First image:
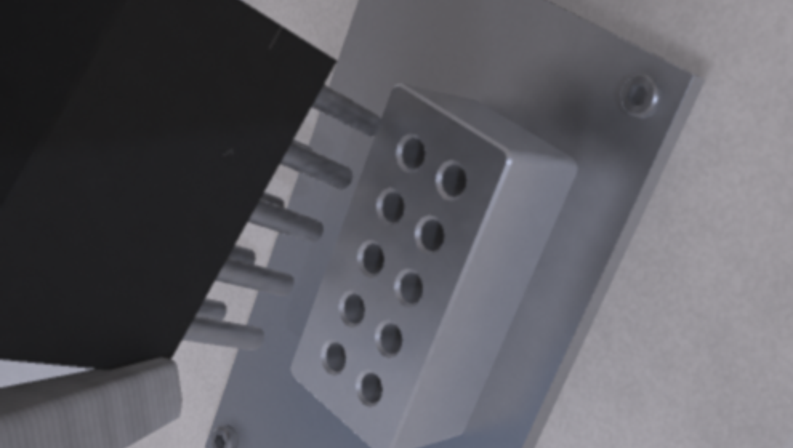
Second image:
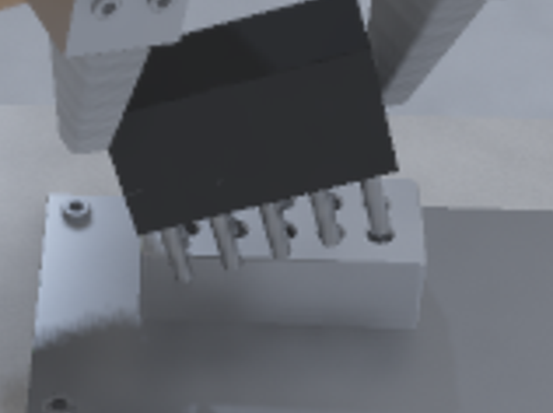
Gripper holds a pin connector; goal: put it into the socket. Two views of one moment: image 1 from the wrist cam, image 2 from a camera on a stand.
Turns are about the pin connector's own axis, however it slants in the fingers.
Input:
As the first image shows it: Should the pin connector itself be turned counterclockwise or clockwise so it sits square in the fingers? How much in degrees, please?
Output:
counterclockwise, 23.9 degrees

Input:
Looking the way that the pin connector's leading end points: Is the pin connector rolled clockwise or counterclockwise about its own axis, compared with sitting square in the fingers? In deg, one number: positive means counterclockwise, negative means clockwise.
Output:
-23.9

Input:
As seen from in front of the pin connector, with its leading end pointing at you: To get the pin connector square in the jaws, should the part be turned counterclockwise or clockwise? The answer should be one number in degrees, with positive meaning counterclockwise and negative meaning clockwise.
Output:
-23.9

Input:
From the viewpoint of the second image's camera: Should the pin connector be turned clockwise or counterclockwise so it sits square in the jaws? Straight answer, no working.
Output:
counterclockwise
